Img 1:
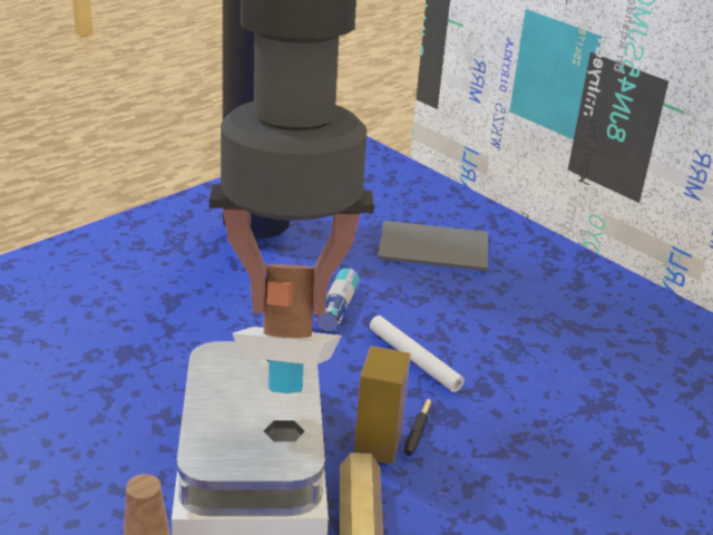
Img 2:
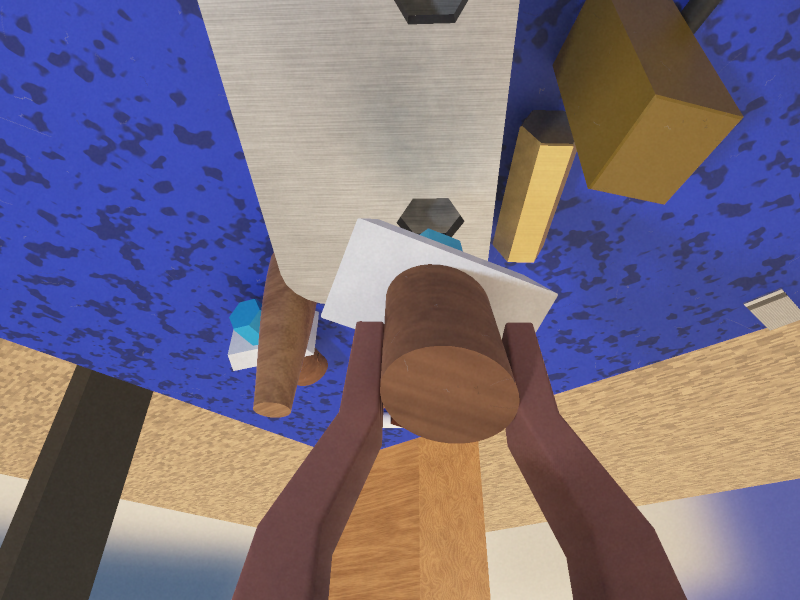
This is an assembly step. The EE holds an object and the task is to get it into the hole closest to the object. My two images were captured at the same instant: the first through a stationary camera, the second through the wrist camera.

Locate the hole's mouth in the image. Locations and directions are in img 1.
(284, 430)
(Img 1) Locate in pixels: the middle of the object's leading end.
(285, 390)
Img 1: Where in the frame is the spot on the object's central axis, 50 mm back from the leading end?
(288, 307)
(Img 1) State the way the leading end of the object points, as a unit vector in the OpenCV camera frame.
[-0.05, 0.99, 0.09]
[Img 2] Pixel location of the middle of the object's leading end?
(432, 259)
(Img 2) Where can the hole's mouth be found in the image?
(430, 222)
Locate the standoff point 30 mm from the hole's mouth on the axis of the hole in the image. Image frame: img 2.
(432, 281)
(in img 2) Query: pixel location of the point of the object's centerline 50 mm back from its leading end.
(442, 336)
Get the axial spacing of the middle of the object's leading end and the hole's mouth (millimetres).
26 mm
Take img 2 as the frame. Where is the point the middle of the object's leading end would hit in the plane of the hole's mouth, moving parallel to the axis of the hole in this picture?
(430, 209)
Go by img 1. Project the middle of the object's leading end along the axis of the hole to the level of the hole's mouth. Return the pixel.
(284, 425)
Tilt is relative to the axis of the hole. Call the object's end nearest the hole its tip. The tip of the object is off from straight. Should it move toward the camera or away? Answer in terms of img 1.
away
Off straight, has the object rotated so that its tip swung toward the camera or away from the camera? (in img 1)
Toward the camera
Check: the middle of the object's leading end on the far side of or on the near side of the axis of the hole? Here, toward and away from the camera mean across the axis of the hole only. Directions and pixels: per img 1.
far side
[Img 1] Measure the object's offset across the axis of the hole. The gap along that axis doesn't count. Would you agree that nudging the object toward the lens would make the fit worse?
No
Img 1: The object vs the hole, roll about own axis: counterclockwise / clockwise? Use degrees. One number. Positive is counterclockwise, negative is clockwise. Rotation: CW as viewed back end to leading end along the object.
-24
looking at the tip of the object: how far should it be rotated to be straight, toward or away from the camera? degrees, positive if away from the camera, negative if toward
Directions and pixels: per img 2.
-22°
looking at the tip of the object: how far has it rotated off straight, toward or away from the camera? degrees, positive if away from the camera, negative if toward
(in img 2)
+22°
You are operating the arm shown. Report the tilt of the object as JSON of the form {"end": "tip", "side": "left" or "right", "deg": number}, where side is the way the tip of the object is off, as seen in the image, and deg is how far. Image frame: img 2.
{"end": "tip", "side": "left", "deg": 2}
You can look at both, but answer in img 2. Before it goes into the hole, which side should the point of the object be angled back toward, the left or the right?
It should be angled back toward the right.
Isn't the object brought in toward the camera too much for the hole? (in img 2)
Yes
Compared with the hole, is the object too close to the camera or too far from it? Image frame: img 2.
Too close
